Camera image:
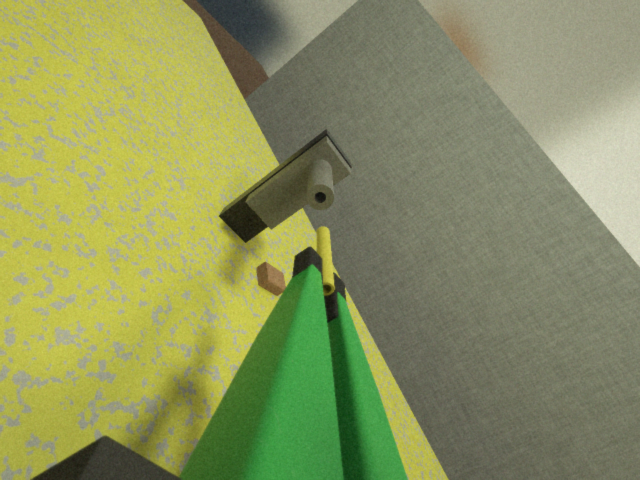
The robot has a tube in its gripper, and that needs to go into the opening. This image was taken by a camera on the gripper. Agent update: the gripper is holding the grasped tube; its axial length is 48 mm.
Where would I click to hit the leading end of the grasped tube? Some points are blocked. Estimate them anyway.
[322, 232]
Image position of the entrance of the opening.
[320, 197]
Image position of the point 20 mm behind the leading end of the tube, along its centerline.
[323, 252]
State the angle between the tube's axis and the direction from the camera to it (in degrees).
29.1°
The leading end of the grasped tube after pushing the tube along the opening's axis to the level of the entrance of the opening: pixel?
[322, 200]
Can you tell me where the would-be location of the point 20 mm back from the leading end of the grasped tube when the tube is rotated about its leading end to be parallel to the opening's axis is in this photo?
[323, 251]
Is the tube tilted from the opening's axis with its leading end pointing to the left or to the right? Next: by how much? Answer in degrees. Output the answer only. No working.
Left, 1.1°
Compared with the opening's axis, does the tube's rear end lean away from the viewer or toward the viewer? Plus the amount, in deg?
Away, 1.2°
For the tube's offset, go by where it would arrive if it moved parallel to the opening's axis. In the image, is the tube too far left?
No
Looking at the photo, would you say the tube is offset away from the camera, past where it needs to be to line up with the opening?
Yes
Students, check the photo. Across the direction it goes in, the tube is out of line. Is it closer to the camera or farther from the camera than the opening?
Farther
